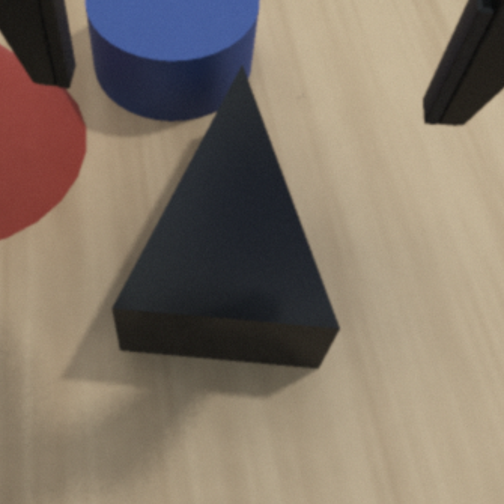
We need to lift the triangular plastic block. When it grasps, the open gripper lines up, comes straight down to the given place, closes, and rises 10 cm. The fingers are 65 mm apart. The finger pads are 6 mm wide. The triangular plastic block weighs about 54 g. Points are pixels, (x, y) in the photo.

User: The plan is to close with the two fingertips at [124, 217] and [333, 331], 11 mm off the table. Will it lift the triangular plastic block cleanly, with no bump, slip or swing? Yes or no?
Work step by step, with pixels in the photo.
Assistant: Way in: clear.
The fingers overlap it by 17 mm from their tips.
Width at the pads: 45 mm
Once gripped, the pads press on it about 20° from head-on.
Weight: about 54 g
Center of mass: [228, 247], 10 mm horizontally from the middle of where it's gripped
The pads can hold that.
Answer: Yes
